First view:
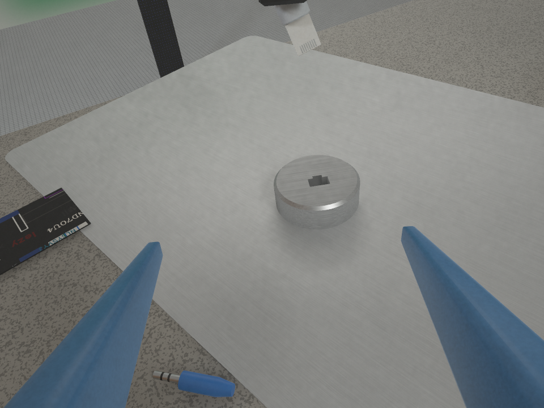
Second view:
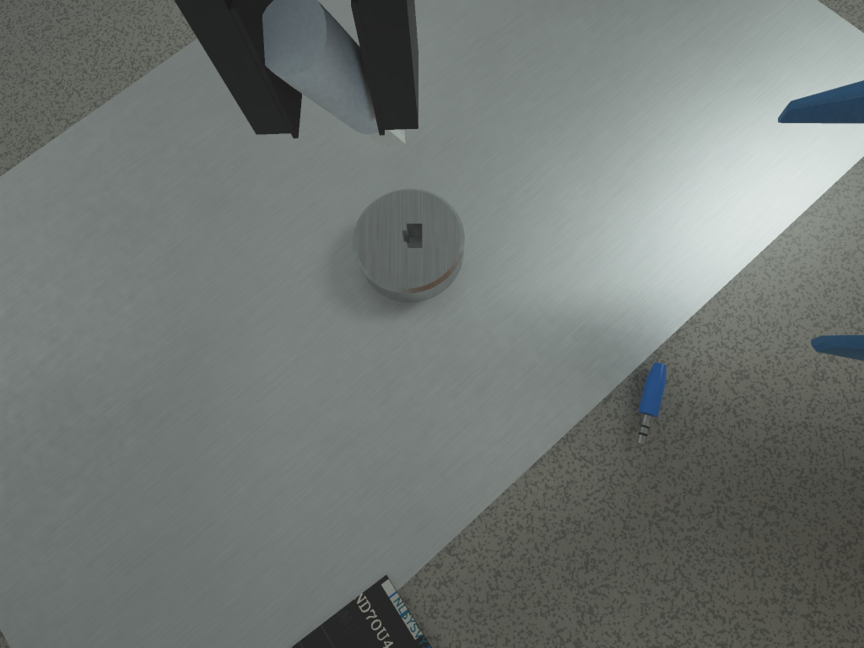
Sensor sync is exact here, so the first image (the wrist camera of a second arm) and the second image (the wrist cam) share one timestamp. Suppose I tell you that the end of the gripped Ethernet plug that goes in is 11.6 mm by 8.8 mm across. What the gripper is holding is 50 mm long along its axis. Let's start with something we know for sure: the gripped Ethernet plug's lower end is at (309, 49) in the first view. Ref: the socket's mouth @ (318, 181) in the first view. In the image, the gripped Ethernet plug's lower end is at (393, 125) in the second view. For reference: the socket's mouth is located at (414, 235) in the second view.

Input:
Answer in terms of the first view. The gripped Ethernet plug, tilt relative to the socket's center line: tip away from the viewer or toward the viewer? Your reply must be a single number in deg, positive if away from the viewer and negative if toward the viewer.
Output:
-12
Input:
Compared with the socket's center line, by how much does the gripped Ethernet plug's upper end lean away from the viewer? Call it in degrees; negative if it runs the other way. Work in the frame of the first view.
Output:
12
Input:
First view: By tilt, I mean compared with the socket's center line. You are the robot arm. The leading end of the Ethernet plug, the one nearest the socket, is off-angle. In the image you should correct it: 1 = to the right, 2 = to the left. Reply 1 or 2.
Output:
2
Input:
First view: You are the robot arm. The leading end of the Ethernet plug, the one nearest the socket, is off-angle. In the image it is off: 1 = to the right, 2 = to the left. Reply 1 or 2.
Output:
1
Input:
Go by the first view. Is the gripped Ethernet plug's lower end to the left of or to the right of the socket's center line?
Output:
Left
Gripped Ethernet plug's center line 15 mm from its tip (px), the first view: (296, 18)
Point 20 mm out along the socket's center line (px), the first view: (318, 154)
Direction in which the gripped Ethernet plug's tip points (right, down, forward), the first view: [0.43, 0.79, 0.44]
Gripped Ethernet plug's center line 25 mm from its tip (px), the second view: (354, 90)
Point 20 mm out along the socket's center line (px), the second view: (410, 216)
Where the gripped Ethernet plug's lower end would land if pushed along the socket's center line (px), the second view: (414, 241)
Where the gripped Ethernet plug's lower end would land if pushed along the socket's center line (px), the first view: (314, 182)
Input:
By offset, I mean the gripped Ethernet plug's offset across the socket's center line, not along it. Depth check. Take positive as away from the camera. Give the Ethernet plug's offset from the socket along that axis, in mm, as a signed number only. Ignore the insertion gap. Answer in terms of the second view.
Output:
-3
